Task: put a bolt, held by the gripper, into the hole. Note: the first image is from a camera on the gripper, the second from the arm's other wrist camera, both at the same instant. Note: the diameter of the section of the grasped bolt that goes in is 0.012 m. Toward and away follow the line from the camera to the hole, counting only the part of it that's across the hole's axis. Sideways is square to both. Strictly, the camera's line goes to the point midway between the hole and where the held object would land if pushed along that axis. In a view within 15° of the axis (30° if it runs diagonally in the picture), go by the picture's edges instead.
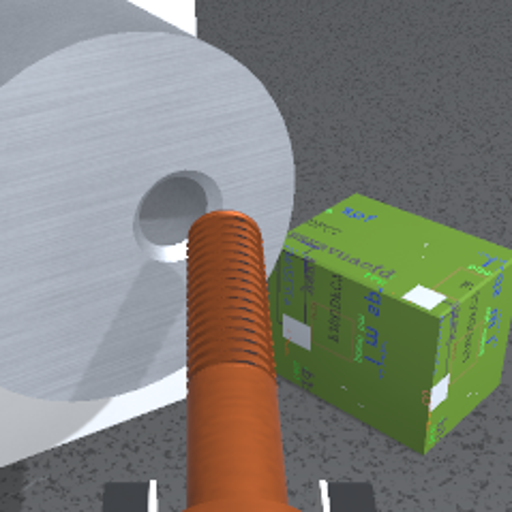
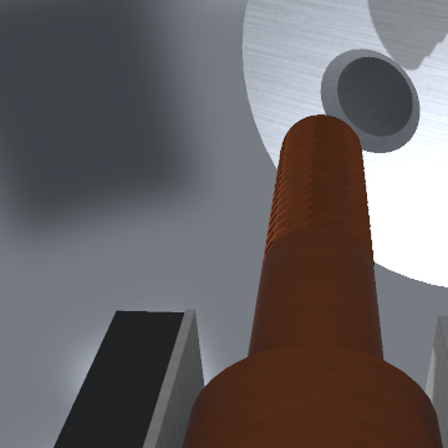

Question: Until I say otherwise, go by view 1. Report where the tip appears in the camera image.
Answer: [224, 237]

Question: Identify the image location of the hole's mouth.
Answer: [179, 216]

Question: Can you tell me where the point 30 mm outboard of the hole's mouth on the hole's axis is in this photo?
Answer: [276, 303]

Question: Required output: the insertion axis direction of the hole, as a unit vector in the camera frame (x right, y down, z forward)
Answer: [-0.46, -0.44, 0.77]

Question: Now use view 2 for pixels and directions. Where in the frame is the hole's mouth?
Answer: [368, 103]

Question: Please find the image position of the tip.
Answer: [321, 152]

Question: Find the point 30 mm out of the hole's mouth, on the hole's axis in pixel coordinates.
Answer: [265, 211]

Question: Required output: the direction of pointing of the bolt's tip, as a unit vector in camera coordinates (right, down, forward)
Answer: [0.01, -0.59, 0.80]

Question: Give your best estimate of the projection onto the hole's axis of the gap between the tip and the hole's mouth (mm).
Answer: 13

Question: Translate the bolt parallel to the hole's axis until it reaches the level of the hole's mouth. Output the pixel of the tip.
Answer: [359, 112]

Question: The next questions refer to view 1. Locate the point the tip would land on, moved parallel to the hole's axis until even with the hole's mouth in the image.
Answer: [186, 204]

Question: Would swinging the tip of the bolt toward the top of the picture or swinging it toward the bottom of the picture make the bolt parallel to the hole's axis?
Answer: Down

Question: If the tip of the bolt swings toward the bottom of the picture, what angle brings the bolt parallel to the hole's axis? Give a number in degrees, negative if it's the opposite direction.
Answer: 28

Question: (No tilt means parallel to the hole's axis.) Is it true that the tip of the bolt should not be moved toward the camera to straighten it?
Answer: No

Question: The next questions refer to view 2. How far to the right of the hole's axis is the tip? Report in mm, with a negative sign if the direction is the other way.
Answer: 0
